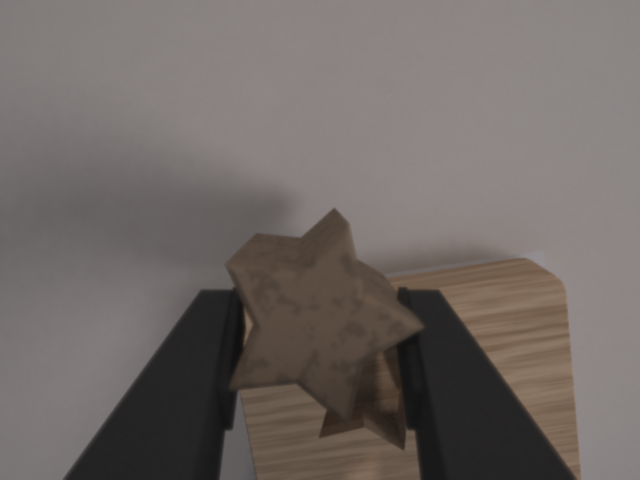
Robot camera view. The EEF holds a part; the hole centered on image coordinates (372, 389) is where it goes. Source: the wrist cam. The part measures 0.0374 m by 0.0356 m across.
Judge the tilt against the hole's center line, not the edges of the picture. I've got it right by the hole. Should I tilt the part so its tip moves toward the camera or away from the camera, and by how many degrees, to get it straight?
Tip toward the camera, 5°

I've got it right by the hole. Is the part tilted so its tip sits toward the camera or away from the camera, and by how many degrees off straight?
Tip away from the camera, 5°

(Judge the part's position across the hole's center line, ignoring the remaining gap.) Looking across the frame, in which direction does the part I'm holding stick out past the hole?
To the left.

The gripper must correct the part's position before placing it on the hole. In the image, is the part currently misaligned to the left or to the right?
To the left

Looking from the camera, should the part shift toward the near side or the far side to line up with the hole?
Far side

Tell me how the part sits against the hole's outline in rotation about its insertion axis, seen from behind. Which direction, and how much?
Clockwise, 9 degrees

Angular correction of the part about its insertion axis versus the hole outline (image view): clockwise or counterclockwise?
counterclockwise

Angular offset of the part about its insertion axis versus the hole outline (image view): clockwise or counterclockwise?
clockwise
